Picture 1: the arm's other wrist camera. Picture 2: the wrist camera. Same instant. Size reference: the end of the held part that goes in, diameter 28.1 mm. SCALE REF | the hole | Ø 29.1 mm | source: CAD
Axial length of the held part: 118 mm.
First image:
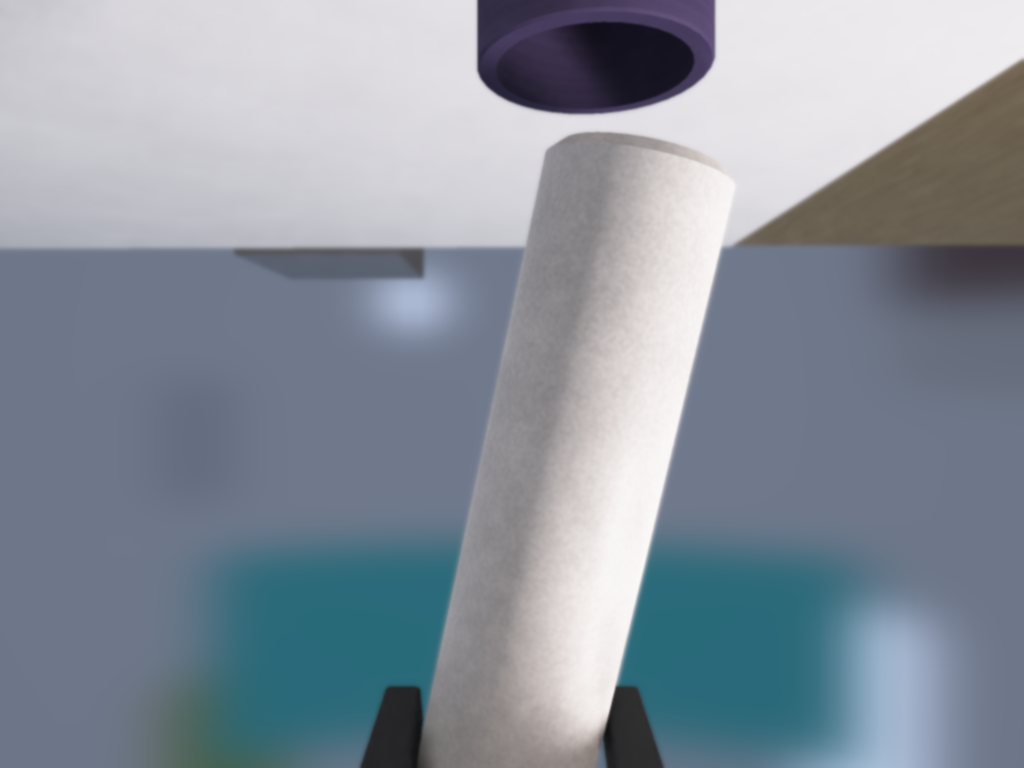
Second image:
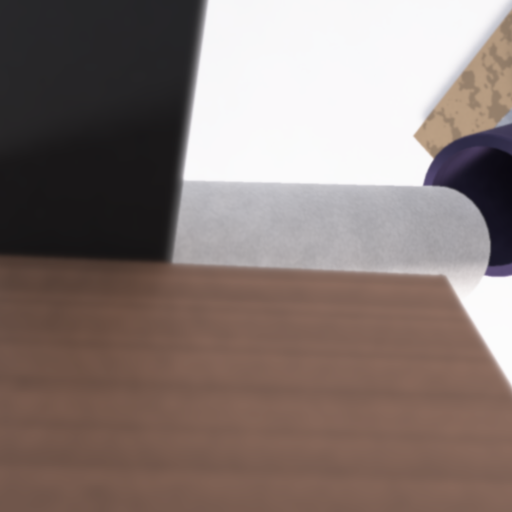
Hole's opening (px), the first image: (593, 71)
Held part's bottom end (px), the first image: (641, 158)
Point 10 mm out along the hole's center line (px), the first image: (593, 138)
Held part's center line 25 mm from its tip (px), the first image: (603, 324)
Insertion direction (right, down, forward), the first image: [0.00, -1.00, -0.01]
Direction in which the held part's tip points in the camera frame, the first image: [0.21, -0.97, -0.10]
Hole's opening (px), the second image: (483, 207)
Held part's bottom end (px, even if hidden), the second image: (438, 246)
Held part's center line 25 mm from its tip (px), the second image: (361, 249)
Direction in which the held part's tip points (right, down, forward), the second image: [0.89, -0.03, 0.46]
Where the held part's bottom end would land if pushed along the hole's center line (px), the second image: (475, 232)
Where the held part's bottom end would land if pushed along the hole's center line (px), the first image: (641, 68)
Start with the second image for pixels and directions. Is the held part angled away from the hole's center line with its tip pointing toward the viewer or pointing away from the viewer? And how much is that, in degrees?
Away, 6°
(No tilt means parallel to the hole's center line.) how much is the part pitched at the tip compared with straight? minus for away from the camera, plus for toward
-6°
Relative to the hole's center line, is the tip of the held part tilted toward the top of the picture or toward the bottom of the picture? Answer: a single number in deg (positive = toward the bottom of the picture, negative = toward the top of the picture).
12
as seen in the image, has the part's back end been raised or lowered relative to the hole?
it's been raised.
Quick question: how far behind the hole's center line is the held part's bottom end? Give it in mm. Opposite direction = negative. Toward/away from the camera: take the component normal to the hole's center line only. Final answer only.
4.7
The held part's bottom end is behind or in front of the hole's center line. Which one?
Behind
